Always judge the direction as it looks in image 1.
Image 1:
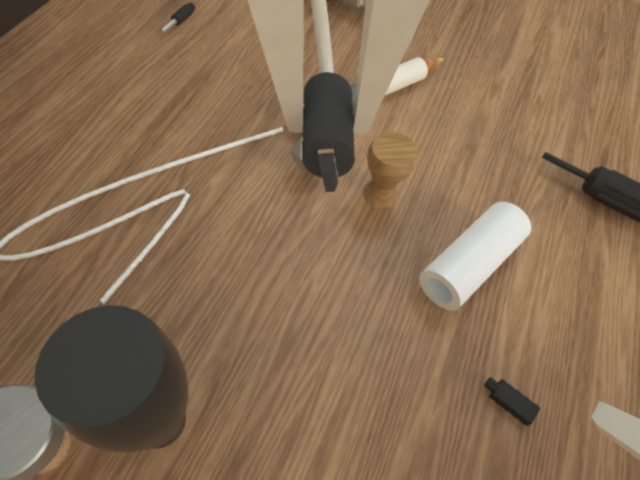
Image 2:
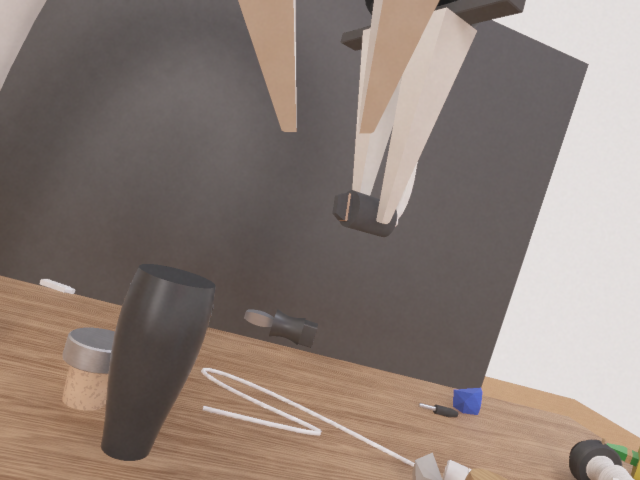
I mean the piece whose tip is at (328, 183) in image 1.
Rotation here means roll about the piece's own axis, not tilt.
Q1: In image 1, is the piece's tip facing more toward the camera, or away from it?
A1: toward
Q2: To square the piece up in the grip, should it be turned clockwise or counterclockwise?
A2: clockwise
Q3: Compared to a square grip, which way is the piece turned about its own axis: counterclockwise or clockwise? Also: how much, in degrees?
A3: counterclockwise, 10 deg
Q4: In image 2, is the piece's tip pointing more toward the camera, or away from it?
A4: toward
